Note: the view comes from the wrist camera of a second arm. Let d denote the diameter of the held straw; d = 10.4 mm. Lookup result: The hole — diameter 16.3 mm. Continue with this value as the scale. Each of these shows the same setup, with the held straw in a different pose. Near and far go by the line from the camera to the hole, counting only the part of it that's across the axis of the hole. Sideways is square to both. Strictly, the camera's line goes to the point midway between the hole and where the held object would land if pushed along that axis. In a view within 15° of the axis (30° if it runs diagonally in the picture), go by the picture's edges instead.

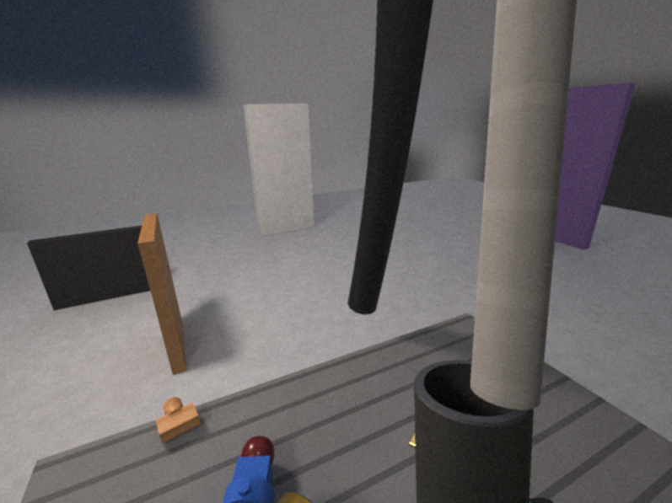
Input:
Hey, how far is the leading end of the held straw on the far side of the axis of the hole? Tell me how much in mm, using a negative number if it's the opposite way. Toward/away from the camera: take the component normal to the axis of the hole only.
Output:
-2.4
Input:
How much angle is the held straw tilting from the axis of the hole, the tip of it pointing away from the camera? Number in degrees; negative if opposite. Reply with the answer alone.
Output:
-6
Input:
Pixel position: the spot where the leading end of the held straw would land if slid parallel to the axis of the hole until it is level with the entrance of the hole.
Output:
[503, 400]
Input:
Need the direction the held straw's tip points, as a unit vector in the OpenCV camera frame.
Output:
[-0.03, 1.00, 0.09]
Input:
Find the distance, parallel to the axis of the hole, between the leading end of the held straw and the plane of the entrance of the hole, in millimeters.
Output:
1.5 mm

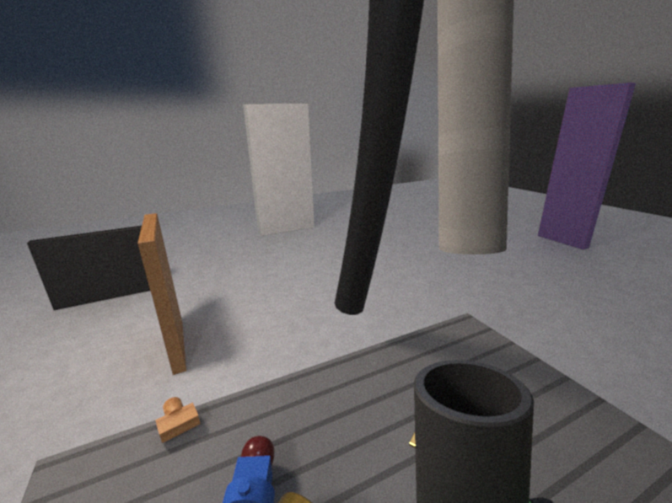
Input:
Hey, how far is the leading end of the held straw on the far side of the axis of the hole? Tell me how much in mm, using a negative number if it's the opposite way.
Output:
0.0
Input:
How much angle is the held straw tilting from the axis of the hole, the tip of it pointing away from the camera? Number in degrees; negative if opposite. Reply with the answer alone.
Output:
0
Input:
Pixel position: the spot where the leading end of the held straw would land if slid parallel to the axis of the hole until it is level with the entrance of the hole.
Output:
[470, 386]
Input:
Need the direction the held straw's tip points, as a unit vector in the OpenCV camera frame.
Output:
[0.06, 0.98, 0.17]
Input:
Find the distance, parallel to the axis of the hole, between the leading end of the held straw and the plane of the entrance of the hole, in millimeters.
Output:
25.3 mm

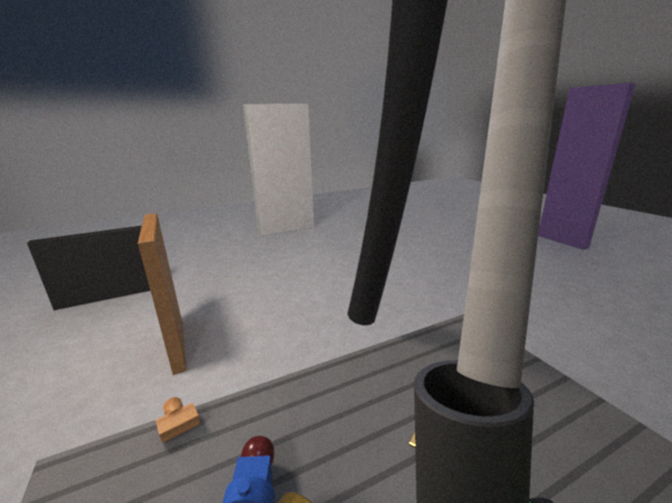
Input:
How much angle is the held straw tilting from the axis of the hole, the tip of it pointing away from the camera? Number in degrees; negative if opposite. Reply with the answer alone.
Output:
-18
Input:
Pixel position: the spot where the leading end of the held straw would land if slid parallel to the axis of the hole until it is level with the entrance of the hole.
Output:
[487, 385]
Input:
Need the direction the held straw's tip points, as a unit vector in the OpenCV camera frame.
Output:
[-0.16, 0.99, -0.07]
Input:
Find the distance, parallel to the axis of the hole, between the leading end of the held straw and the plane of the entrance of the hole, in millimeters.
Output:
1.8 mm

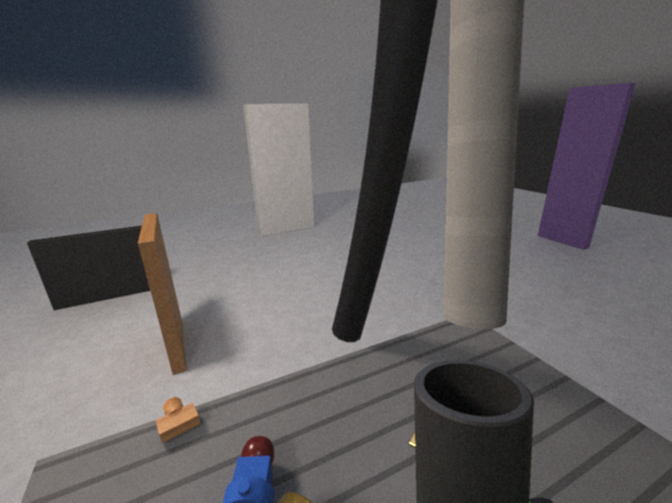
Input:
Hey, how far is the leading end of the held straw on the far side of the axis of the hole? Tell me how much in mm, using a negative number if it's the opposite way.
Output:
+2.4
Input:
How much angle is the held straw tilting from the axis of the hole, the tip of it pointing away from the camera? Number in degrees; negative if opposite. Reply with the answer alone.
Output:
-1
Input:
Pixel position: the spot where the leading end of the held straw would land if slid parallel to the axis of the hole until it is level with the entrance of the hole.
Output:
[473, 379]
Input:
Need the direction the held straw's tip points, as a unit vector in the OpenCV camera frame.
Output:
[0.03, 0.99, 0.16]
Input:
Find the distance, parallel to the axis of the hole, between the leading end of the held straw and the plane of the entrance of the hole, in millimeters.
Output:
12.2 mm

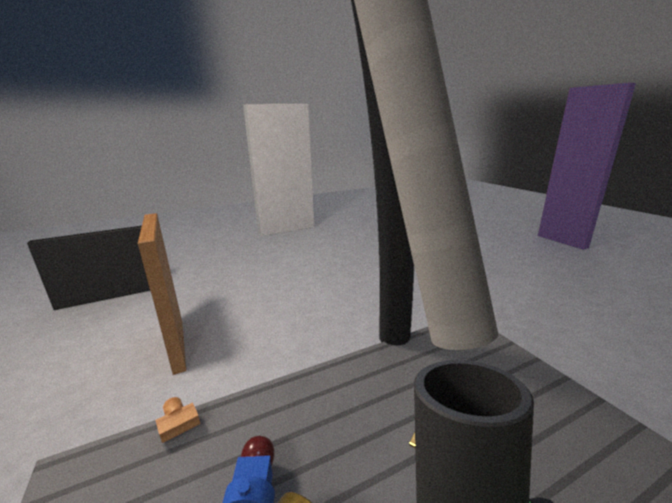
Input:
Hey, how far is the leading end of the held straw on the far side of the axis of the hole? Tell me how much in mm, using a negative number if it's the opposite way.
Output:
-4.3
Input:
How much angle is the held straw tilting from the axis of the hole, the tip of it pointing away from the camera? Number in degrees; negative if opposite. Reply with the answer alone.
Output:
-2
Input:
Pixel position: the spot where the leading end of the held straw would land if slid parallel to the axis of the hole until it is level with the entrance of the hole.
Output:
[463, 399]
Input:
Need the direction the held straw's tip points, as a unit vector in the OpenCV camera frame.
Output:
[0.24, 0.97, 0.07]
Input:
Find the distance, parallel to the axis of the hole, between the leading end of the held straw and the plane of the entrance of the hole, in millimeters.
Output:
11.4 mm

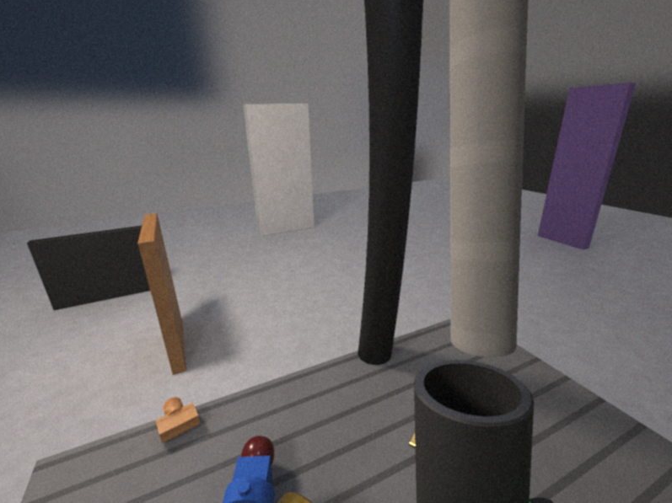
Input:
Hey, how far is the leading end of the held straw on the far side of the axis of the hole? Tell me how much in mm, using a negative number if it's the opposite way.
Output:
0.0
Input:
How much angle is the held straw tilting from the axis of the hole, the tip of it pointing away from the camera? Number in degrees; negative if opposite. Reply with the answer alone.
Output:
0
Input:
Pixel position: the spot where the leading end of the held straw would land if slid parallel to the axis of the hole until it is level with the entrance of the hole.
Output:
[481, 388]
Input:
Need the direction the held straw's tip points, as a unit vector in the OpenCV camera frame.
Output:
[0.06, 0.98, 0.17]
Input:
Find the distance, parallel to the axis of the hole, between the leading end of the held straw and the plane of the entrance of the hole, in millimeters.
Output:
8.8 mm

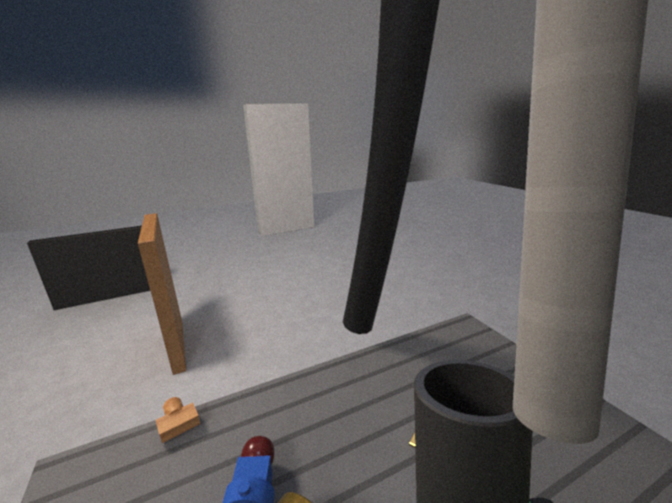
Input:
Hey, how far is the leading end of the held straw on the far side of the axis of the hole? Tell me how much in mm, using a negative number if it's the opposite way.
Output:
-6.7
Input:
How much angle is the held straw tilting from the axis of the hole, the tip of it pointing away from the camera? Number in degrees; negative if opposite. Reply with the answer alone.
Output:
0
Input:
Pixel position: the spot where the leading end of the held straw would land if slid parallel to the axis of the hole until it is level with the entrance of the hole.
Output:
[552, 429]
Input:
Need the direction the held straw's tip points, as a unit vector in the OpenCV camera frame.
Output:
[0.05, 0.98, 0.18]
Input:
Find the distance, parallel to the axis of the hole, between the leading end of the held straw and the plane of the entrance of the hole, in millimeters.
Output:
2.0 mm
